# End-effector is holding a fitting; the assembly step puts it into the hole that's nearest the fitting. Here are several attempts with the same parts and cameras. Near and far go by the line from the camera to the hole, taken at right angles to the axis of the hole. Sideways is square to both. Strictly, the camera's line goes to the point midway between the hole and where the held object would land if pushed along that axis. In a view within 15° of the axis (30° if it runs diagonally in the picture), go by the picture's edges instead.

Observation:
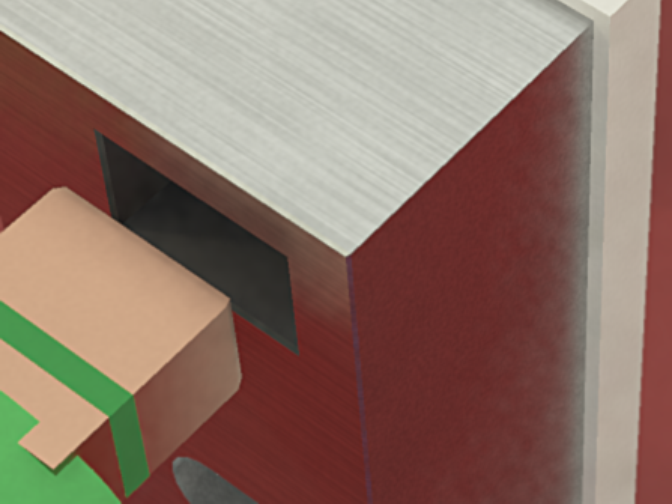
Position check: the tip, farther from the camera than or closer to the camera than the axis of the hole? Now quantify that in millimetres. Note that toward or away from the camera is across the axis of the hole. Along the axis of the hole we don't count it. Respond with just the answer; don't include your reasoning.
0.0 mm
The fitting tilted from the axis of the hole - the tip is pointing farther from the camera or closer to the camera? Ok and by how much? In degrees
0°
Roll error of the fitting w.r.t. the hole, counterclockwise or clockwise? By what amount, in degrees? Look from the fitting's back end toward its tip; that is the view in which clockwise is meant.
0°
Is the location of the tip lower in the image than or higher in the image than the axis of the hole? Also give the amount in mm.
0.0 mm

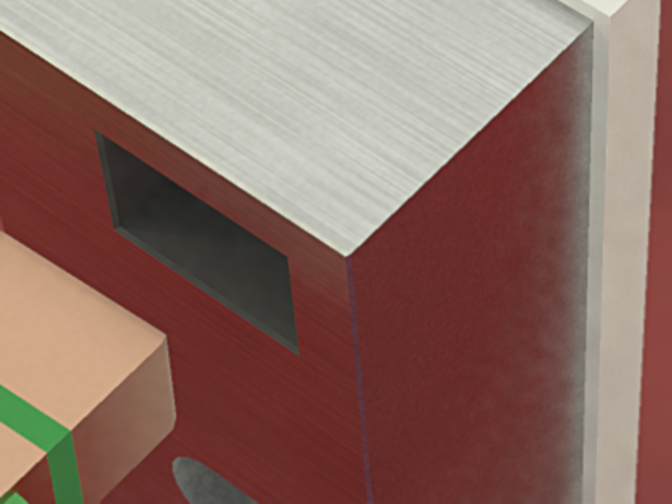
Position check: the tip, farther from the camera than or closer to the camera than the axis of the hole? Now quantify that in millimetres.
3.3 mm farther
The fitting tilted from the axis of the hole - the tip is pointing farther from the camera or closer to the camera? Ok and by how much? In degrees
4° farther
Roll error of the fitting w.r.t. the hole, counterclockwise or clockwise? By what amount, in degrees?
0°
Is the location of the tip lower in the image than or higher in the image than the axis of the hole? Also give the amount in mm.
1.6 mm higher

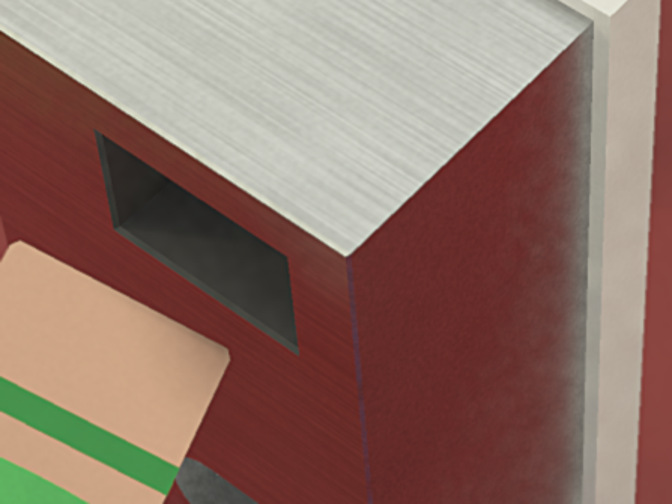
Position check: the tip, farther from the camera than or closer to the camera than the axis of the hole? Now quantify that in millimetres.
3.9 mm closer
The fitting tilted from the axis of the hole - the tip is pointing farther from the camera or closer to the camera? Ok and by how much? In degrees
12° farther
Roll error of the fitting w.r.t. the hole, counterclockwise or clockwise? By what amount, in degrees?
24° clockwise
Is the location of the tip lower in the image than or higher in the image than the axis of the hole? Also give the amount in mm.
0.0 mm

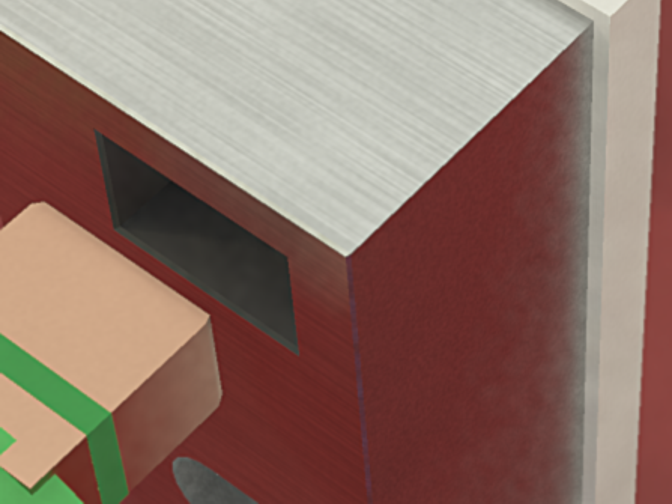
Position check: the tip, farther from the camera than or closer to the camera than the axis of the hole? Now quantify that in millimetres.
0.9 mm closer
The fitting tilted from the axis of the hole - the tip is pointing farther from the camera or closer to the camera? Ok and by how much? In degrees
0°
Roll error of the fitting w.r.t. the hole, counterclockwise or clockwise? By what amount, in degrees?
0°
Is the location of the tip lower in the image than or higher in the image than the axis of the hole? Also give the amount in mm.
0.2 mm higher

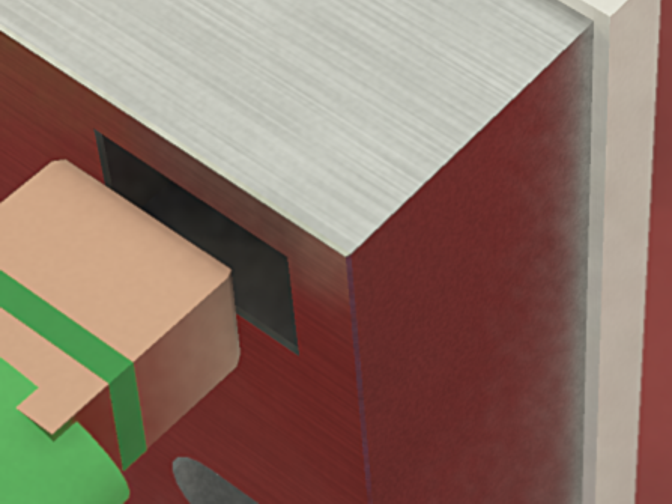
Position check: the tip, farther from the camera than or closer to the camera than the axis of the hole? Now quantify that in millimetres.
2.9 mm closer
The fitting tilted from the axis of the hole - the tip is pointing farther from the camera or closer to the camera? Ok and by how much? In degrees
2° farther
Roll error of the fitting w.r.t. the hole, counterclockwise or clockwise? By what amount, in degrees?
1° counterclockwise
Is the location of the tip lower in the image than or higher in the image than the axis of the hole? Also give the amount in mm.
2.0 mm higher

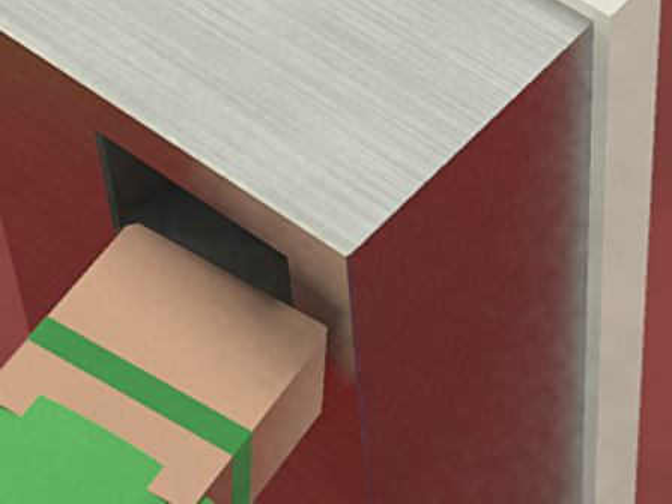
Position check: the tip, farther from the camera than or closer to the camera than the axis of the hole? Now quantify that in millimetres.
2.1 mm closer
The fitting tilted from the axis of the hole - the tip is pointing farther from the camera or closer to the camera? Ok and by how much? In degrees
5° farther
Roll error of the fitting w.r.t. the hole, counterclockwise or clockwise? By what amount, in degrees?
6° clockwise
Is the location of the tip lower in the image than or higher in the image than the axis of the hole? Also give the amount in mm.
7.8 mm lower

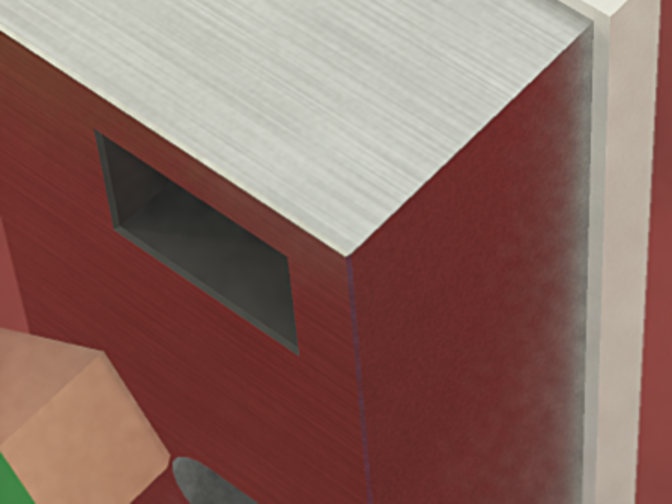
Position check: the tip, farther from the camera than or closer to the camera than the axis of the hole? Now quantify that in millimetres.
4.3 mm farther
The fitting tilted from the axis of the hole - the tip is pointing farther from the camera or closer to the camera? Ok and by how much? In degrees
0°
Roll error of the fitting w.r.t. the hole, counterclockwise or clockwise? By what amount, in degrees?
32° counterclockwise
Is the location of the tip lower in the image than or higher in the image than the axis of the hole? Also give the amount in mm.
2.7 mm lower

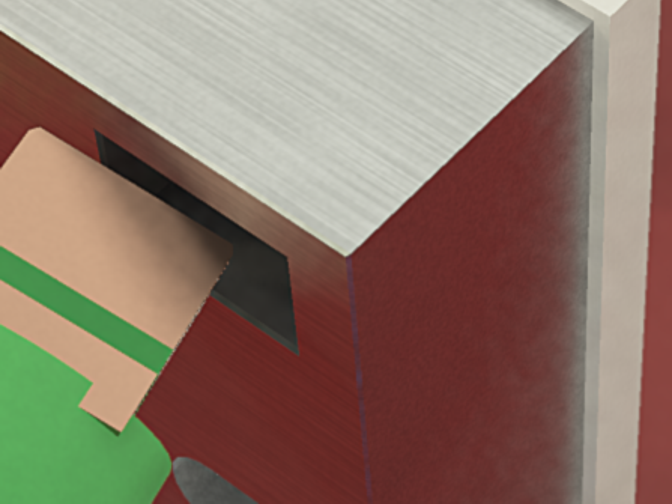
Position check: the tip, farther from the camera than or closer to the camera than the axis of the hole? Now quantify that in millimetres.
1.5 mm farther
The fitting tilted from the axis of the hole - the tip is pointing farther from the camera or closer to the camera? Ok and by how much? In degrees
11° farther
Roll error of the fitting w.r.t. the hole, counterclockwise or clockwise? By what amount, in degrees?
22° clockwise
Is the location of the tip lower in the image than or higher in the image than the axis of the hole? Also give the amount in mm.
7.4 mm higher
